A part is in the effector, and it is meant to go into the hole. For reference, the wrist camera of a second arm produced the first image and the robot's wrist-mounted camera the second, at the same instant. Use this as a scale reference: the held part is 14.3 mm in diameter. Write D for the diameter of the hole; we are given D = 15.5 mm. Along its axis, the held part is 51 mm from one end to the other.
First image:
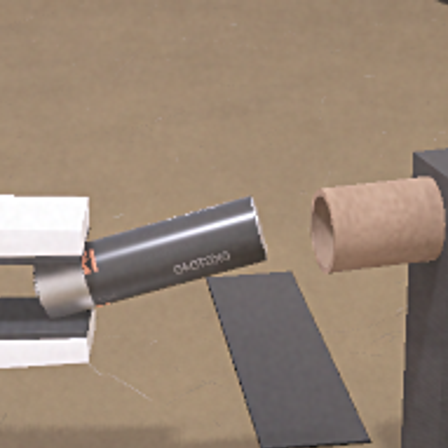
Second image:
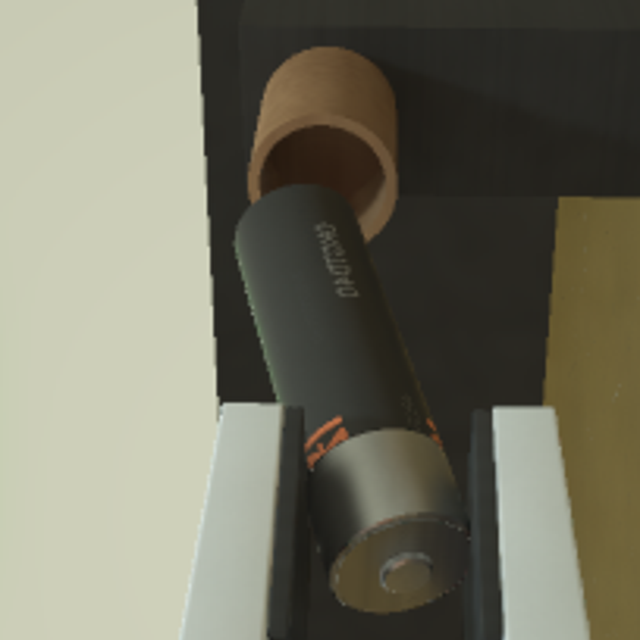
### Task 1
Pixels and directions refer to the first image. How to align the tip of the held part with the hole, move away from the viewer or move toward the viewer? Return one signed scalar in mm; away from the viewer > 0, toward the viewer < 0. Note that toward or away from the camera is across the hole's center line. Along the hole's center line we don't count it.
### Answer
1.0

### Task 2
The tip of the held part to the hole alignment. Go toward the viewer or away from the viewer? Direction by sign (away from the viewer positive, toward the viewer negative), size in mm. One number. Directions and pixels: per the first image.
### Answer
1.0

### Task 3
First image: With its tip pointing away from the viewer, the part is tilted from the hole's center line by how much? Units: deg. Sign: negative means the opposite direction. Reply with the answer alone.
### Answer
-17

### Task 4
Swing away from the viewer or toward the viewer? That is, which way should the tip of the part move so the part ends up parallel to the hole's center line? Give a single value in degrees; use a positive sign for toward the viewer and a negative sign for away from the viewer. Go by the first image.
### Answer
-17

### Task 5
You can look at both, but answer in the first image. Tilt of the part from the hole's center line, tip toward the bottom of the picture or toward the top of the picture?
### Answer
Up

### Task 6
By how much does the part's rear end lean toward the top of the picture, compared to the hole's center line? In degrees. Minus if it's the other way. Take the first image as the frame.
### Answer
-9
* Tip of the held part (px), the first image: (260, 227)
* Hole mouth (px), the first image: (322, 231)
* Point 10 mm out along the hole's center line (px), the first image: (278, 236)
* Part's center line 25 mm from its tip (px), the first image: (149, 258)
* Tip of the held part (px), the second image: (296, 233)
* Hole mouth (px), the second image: (322, 186)
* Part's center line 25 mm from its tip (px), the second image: (344, 383)
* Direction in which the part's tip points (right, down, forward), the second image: [-0.24, -0.74, 0.63]
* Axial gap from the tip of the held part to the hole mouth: 14.1 mm
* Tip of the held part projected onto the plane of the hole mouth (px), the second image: (301, 184)
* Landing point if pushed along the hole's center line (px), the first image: (323, 220)
